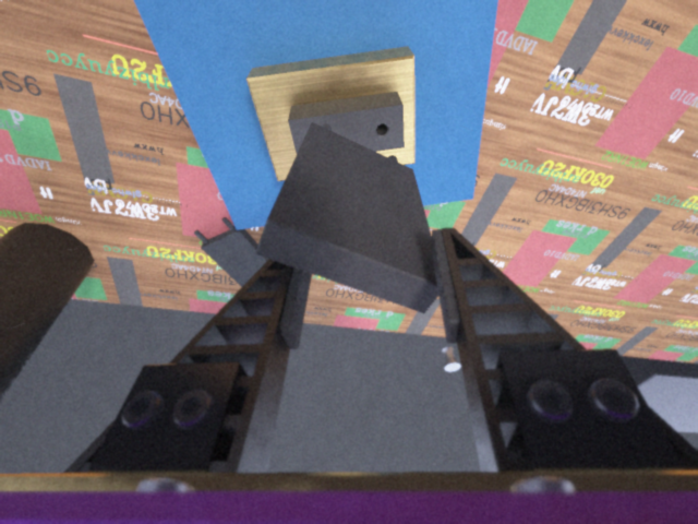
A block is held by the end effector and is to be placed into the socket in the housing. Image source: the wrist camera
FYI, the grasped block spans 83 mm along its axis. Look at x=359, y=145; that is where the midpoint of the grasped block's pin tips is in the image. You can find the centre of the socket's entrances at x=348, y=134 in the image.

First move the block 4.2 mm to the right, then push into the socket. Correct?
No. That move goes the wrong way. Swing the block's rear end 4° to the right and 7° away from the viewer, pivoting on its leading end. Roll it 31° anticlockwise, as seen from its rear end. Move the block 4.2 mm to the left. Then push it straight in.
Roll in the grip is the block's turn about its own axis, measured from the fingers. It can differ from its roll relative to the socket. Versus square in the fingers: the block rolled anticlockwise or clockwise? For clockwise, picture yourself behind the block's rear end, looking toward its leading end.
clockwise
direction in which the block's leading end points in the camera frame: [0.01, -0.59, 0.81]
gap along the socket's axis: 11.7 mm
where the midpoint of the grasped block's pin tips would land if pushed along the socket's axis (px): x=358, y=133
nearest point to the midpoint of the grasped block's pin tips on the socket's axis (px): x=349, y=146
